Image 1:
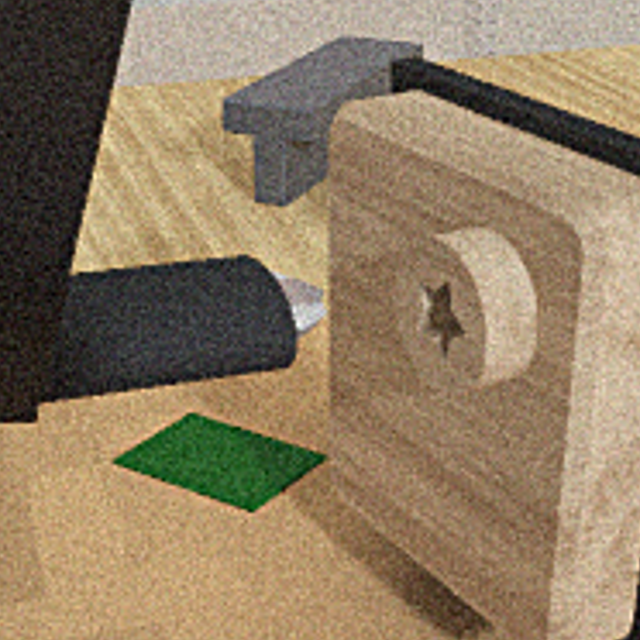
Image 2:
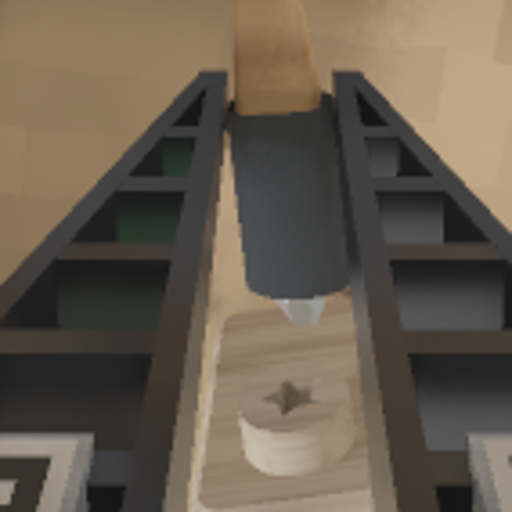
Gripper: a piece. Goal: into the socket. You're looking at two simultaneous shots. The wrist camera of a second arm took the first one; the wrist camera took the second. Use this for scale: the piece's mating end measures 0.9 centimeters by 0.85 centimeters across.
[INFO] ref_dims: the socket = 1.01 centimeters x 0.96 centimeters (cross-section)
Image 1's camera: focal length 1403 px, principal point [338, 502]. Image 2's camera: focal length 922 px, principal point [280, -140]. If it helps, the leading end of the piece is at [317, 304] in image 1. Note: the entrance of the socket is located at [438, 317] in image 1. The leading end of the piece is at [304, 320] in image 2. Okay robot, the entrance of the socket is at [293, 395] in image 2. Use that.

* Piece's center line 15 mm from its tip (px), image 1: [191, 320]
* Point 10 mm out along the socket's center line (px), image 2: [283, 335]
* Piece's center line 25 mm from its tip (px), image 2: [286, 170]
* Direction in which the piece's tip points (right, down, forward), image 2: [0.11, 0.99, 0.12]
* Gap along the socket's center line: 13.5 mm
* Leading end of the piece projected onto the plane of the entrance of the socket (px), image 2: [317, 404]
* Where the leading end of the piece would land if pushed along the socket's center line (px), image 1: [420, 280]
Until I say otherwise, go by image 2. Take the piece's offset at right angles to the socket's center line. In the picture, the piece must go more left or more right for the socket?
More left
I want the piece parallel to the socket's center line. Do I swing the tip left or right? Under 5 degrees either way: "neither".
neither
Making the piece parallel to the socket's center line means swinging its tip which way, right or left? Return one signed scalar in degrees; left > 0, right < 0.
-2
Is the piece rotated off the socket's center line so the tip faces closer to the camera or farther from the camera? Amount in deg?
5 degrees farther
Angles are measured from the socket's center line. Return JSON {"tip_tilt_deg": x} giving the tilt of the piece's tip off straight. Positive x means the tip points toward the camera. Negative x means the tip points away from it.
{"tip_tilt_deg": -5}
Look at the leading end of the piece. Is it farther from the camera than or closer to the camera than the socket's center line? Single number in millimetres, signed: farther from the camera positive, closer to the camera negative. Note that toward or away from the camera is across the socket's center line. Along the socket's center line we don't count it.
-3.4
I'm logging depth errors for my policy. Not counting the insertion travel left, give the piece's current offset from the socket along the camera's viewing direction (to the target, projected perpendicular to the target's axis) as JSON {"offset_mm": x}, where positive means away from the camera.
{"offset_mm": -3.4}
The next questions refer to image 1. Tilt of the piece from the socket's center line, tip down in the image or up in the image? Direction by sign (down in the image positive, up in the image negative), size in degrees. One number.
5
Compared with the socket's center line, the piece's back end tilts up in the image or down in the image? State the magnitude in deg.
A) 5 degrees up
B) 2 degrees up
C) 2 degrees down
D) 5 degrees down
A
